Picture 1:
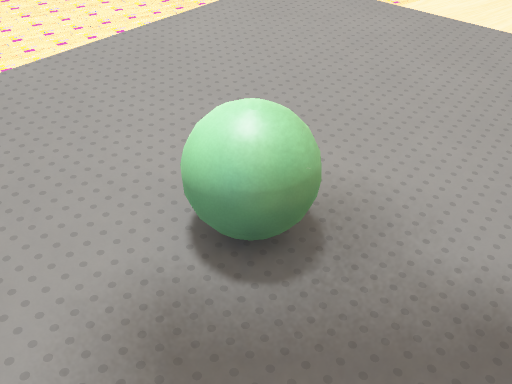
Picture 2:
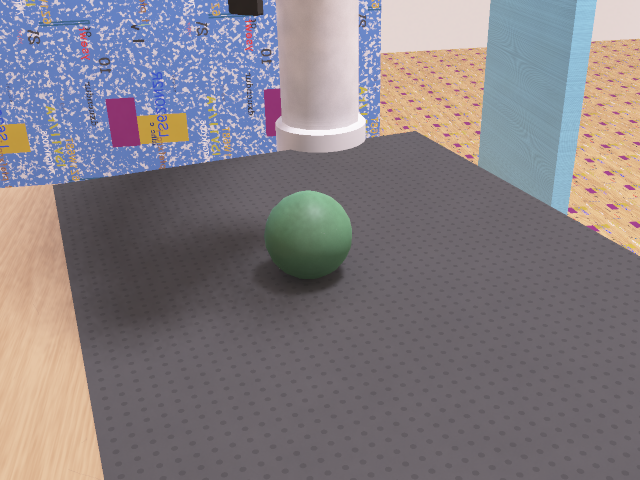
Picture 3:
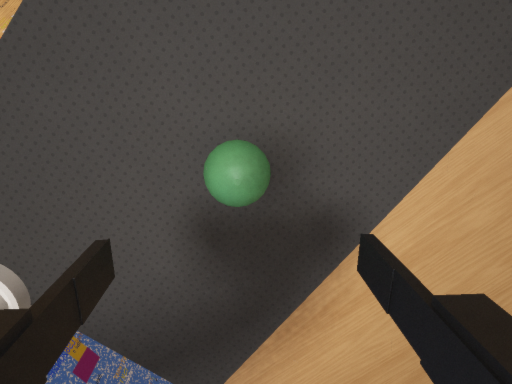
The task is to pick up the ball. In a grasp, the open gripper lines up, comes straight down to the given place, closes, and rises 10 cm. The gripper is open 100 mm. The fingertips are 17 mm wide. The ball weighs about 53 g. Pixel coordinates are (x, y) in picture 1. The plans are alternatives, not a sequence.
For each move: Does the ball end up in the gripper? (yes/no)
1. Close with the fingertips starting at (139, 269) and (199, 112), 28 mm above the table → no
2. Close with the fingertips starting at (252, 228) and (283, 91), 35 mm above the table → yes
